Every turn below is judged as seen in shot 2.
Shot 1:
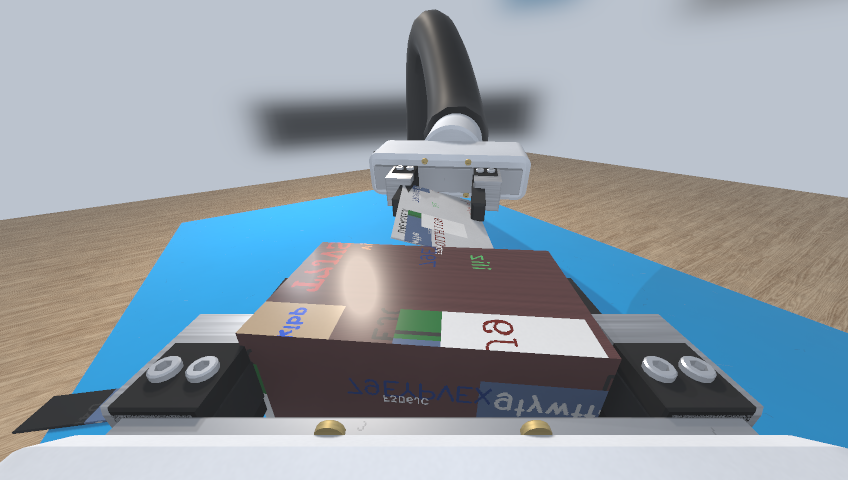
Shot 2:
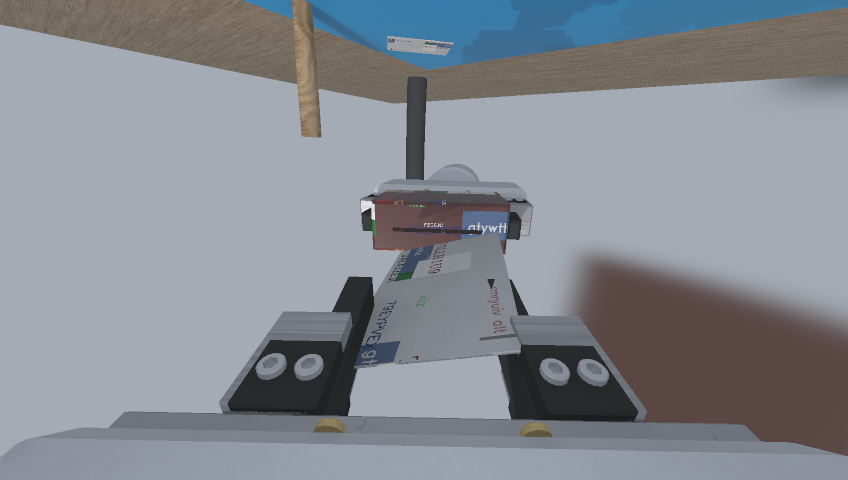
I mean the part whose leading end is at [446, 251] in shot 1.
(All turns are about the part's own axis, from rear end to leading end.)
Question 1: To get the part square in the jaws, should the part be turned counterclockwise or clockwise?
Clockwise
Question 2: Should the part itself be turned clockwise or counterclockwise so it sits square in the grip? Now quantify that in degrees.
Clockwise, 16°
